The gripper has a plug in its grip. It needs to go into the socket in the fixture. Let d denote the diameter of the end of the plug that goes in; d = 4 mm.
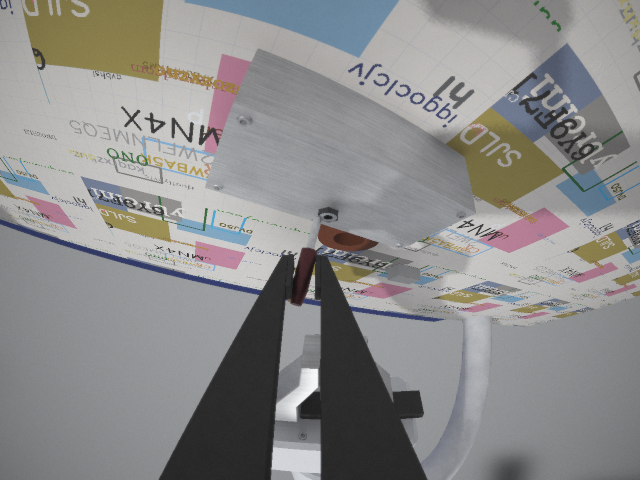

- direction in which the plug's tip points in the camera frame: [0.22, -0.89, 0.40]
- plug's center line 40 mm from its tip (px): (297, 296)
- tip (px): (318, 217)
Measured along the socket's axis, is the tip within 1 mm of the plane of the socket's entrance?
yes
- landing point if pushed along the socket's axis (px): (318, 216)
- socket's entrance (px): (328, 217)
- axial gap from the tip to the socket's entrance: 0.3 mm
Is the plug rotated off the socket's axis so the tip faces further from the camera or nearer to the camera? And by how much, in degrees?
0°
